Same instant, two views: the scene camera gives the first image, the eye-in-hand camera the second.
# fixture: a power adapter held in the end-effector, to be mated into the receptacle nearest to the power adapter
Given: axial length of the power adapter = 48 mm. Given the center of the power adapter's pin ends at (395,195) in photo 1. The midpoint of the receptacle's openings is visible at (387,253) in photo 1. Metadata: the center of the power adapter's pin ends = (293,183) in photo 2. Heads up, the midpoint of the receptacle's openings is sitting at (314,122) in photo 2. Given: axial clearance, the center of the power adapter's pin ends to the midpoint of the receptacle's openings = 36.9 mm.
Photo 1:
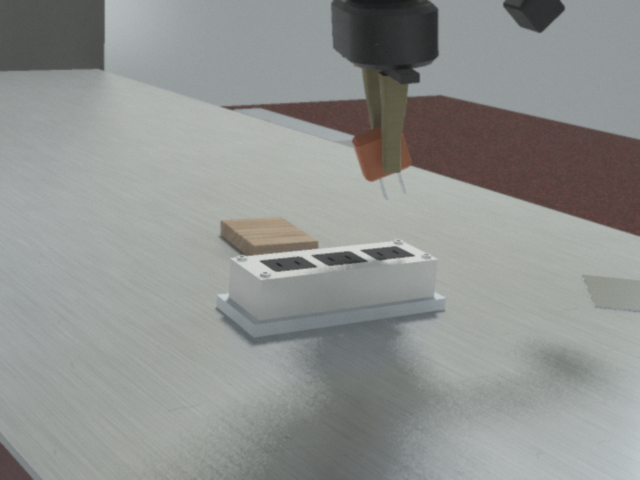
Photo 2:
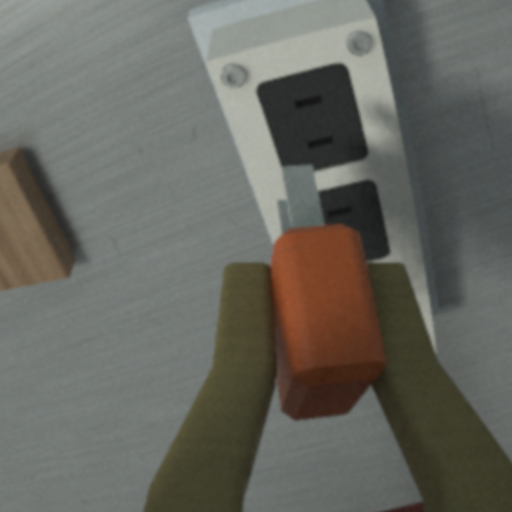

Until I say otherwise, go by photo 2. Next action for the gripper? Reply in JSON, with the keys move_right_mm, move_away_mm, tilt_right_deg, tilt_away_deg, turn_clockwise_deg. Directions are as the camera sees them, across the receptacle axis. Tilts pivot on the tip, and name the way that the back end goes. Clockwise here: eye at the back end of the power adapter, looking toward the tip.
{"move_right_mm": 6.7, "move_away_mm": 5.3, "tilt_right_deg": -4, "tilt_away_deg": -24, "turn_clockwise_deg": -18}

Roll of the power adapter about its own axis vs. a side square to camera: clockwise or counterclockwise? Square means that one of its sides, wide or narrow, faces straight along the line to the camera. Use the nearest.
Clockwise
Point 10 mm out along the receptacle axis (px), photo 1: (388,238)
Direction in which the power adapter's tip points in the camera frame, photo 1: [0.30, 0.83, 0.46]
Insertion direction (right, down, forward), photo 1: [-0.07, 0.96, 0.28]
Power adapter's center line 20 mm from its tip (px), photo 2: (308,266)
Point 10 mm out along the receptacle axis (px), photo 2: (317,140)
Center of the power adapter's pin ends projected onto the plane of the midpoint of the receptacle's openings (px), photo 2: (286,108)
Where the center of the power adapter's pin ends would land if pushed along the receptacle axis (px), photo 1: (390,249)
